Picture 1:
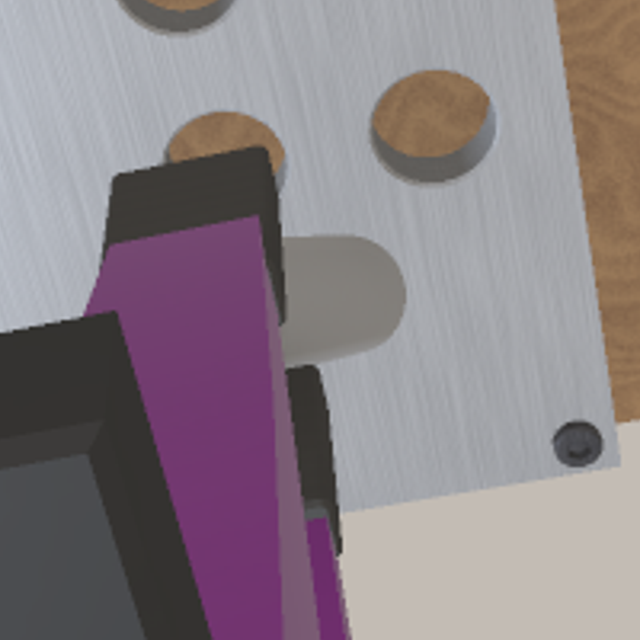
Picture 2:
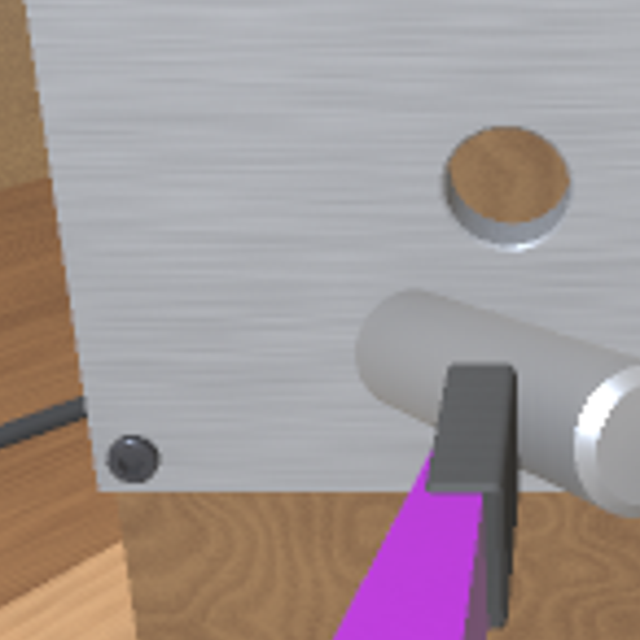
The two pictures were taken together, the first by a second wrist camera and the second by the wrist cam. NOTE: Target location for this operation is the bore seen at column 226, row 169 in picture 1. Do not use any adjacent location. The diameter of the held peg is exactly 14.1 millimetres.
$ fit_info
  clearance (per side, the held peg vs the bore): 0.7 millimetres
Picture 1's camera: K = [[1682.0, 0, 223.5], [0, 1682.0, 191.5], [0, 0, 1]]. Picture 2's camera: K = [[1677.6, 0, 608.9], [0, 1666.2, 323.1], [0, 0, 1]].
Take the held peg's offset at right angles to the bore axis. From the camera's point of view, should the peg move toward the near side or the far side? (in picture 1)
Toward the near side.

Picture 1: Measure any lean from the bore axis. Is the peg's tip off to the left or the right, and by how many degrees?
The right, 18°

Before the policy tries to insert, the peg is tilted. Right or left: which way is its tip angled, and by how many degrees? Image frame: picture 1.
Right, 18 degrees

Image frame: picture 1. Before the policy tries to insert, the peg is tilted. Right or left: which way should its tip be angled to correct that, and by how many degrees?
Left, 18 degrees

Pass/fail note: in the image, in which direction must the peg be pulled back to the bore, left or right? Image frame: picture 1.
Left

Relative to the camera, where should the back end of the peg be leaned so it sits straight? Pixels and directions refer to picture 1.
Away from the camera

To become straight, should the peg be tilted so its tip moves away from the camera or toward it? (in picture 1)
It should be tilted so its tip moves toward the camera.

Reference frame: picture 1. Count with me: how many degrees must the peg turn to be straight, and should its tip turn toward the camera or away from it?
28 degrees, toward the camera.
